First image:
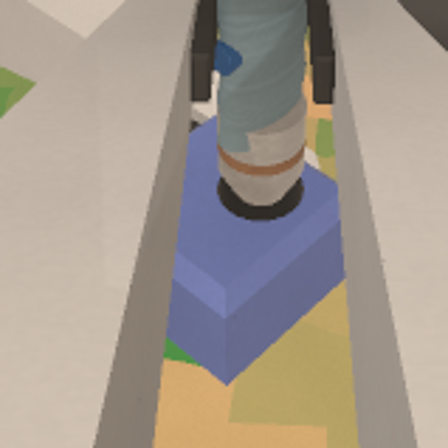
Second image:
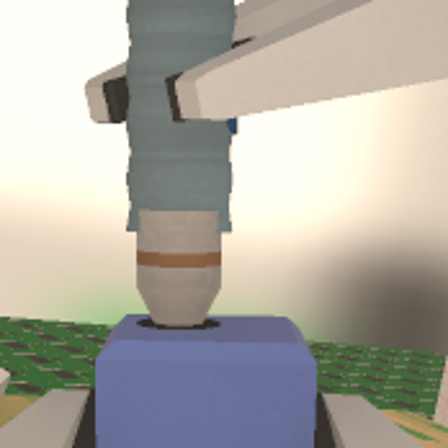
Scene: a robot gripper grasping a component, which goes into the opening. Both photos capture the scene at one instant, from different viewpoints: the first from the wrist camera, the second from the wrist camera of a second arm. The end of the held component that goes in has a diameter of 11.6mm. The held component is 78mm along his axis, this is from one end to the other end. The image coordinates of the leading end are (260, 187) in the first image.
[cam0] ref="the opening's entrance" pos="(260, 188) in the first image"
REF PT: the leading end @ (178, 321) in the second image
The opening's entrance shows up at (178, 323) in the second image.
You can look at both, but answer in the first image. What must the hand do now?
It's lined up and straight, so push it straight in.
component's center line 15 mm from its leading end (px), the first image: (261, 105)
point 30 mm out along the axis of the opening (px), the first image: (261, 15)
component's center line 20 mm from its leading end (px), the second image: (179, 175)
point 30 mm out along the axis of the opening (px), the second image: (181, 99)
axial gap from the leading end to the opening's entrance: 0.2 mm
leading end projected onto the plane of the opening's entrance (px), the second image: (178, 323)
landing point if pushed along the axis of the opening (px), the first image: (260, 188)
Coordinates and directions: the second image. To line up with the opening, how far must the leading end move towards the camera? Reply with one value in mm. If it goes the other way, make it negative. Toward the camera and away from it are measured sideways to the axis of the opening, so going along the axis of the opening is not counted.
0.0
